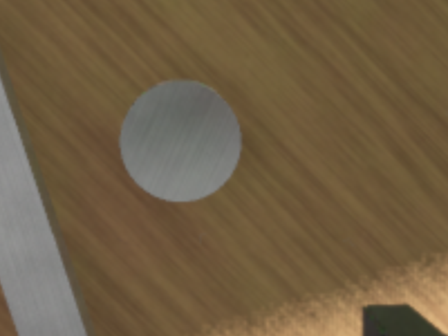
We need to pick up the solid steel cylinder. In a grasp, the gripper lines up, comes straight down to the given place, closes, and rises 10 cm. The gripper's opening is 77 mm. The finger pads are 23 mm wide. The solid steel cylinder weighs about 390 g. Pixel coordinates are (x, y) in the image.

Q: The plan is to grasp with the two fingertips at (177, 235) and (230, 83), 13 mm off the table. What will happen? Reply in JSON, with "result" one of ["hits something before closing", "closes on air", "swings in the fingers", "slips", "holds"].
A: {"result": "holds"}
